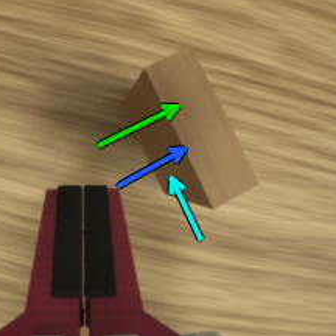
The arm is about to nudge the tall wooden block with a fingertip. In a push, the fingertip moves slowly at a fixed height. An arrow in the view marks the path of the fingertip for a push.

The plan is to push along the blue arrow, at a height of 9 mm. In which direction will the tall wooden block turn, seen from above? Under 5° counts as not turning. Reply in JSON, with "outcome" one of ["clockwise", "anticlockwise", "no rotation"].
{"outcome": "anticlockwise"}
